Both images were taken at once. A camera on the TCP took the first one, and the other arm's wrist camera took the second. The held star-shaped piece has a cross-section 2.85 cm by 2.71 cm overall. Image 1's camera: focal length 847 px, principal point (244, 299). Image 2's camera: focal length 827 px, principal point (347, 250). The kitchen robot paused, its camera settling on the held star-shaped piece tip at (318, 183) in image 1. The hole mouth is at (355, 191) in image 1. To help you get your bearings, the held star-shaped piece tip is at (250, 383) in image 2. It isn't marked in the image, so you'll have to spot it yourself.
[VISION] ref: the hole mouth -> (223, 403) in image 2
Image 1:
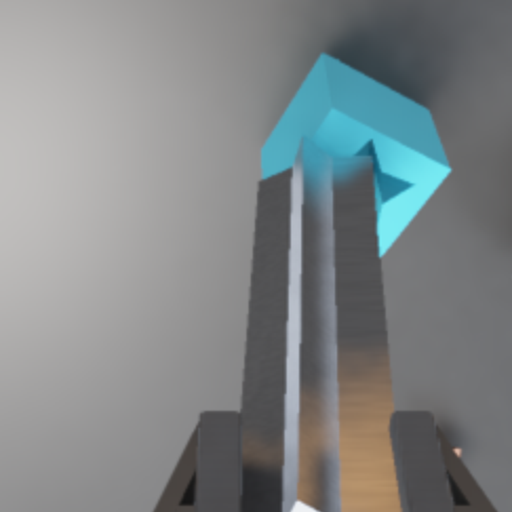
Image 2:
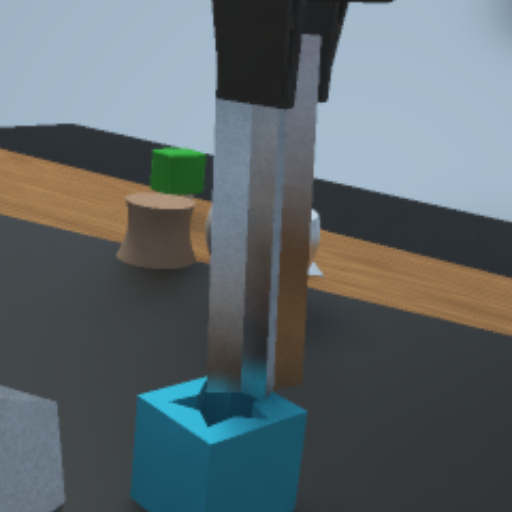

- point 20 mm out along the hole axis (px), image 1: (363, 236)
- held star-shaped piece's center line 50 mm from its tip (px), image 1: (320, 329)
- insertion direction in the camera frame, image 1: [0.00, -0.63, 0.77]
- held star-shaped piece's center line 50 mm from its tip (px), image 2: (258, 214)
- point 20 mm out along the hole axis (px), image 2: (229, 337)
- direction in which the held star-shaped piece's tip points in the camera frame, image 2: [-0.06, 0.98, 0.18]
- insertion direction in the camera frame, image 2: [-0.13, 0.96, 0.26]
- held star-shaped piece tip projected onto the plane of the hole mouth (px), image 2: (249, 393)
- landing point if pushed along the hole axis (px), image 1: (317, 176)
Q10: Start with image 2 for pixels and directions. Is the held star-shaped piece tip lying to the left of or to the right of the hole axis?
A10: right
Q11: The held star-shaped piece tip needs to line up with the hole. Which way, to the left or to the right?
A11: left
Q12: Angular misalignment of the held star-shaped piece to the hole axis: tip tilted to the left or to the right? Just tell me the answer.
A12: right
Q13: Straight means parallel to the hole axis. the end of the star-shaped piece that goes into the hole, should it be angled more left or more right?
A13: left
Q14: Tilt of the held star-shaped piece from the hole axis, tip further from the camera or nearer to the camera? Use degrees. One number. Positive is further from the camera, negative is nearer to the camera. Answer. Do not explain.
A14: -5
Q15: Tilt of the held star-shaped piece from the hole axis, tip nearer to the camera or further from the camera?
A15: nearer
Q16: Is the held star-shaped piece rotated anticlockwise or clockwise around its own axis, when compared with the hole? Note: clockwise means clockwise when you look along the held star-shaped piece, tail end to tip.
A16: anticlockwise
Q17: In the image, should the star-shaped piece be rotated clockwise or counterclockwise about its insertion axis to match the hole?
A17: clockwise
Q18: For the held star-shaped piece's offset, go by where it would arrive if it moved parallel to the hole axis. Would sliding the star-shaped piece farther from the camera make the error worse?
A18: Yes
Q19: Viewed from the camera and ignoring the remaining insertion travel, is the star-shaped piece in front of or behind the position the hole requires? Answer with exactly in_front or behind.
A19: behind
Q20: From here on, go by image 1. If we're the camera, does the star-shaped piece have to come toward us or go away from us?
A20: away from us
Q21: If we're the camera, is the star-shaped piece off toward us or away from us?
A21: toward us
